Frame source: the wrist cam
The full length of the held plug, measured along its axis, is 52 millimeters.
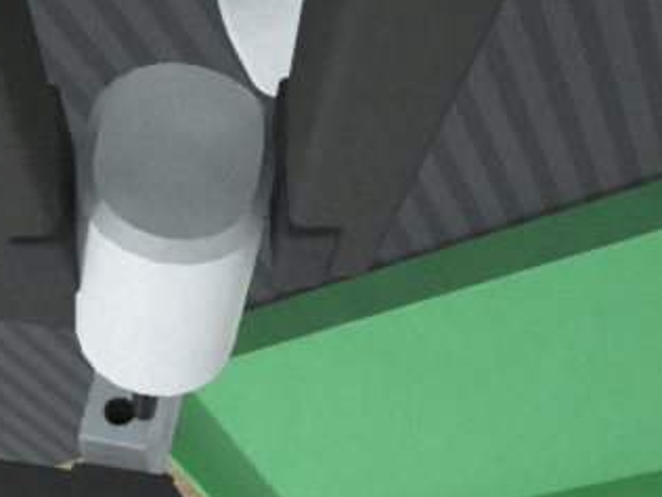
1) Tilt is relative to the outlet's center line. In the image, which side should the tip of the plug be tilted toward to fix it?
Right
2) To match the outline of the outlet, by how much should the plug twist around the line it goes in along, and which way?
Clockwise, 2°.
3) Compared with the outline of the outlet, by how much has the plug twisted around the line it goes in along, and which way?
Anticlockwise, 2°.
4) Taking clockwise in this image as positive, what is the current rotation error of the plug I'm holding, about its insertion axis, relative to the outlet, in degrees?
-2°
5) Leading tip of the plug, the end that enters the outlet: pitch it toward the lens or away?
Away
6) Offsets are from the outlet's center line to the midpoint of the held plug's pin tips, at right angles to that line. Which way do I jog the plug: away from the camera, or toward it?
away
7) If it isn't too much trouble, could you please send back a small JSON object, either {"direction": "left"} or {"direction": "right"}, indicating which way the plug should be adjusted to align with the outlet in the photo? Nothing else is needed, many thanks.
{"direction": "left"}
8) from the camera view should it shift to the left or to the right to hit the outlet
to the left
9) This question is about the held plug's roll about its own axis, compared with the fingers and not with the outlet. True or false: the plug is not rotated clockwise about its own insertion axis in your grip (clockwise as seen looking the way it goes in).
False
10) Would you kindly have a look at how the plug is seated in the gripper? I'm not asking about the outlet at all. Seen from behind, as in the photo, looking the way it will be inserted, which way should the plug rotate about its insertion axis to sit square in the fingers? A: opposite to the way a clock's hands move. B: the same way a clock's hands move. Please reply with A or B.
A
